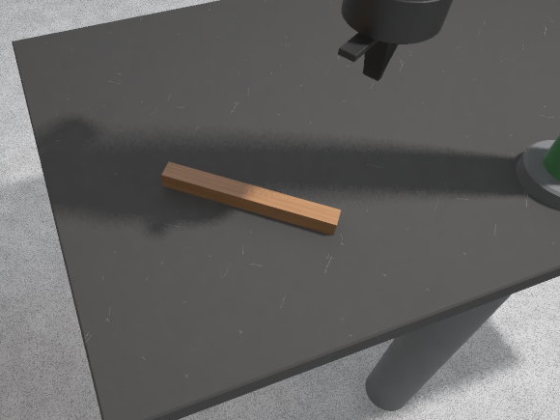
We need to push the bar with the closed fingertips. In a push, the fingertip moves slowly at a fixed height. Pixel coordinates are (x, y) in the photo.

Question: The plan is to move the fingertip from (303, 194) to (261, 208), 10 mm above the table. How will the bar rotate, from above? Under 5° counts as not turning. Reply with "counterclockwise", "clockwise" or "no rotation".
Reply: clockwise
